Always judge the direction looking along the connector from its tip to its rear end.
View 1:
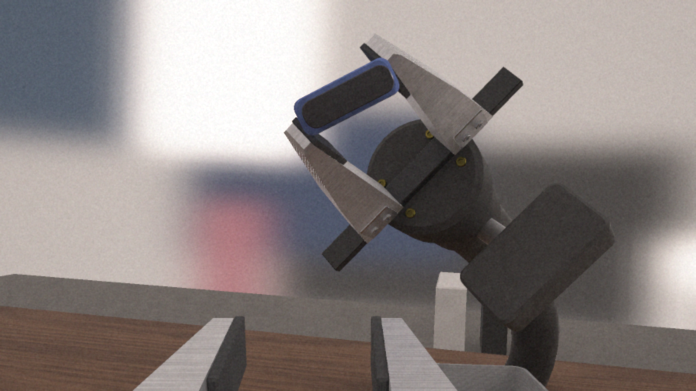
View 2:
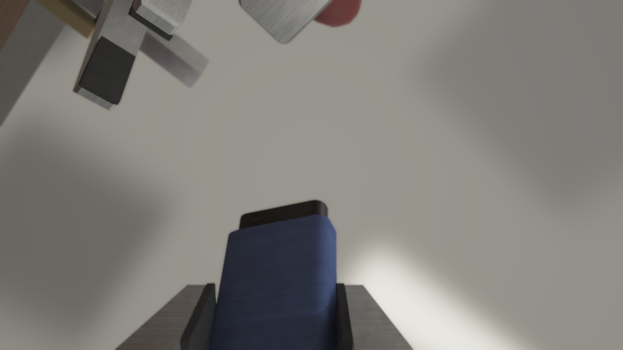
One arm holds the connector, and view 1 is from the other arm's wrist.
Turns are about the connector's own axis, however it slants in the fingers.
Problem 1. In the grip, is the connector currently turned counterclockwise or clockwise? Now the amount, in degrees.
clockwise, 20°
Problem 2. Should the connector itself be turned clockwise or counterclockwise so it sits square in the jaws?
counterclockwise
